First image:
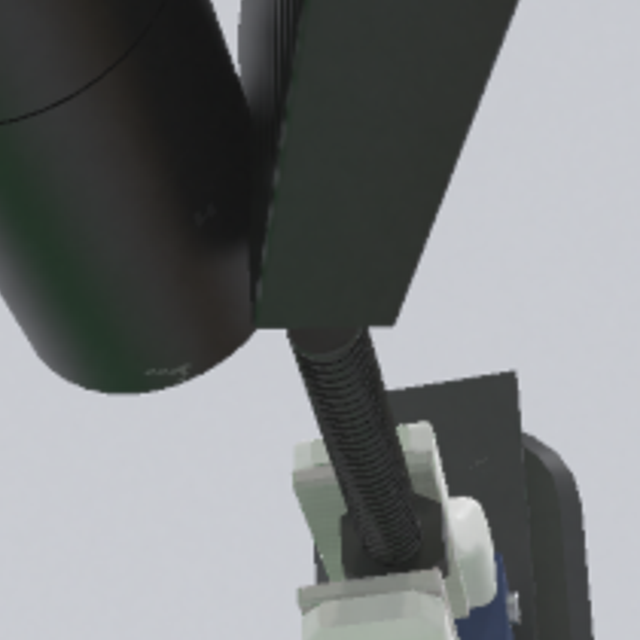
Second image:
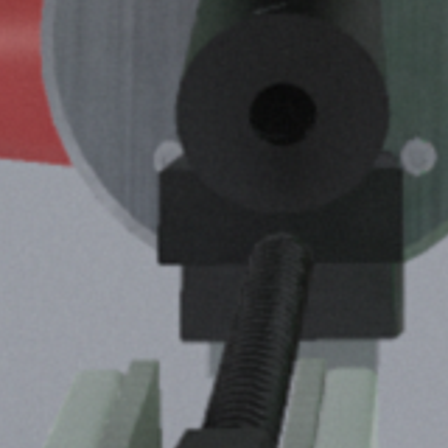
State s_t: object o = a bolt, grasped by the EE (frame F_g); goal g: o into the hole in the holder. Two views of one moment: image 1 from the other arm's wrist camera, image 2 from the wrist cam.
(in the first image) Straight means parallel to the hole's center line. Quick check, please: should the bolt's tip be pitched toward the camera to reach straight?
No

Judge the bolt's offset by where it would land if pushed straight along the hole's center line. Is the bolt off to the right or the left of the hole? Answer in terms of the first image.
It's off to the right.

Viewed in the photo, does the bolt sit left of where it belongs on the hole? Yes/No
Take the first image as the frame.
No

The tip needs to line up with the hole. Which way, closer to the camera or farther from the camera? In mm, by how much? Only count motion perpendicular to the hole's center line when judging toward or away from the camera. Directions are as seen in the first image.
Farther, 3.1 mm

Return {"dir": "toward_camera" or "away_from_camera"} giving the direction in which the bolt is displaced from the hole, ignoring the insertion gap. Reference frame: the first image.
{"dir": "toward_camera"}
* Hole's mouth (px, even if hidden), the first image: [152, 270]
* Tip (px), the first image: [324, 320]
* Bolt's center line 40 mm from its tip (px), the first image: [395, 547]
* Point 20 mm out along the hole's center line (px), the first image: [224, 421]
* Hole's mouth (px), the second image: [283, 114]
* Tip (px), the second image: [282, 262]
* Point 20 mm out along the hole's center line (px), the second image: [276, 205]
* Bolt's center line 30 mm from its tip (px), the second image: [240, 432]
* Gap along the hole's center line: 9.6 mm
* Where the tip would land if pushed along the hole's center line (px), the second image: [285, 216]
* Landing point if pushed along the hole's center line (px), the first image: [295, 239]
